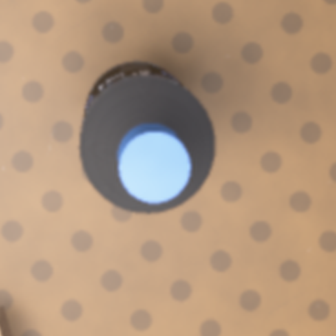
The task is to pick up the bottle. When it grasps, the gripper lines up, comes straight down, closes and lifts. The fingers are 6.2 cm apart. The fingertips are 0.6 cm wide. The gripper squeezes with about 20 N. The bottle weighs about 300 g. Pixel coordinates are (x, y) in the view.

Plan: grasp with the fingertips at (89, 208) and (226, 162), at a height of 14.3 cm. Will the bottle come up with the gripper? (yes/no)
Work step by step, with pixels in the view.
Way in: clear.
The fingers overlap it by 2.5 cm from their tips.
They meet a corner or a slope.
That's too steep for friction to hold.
Answer: no
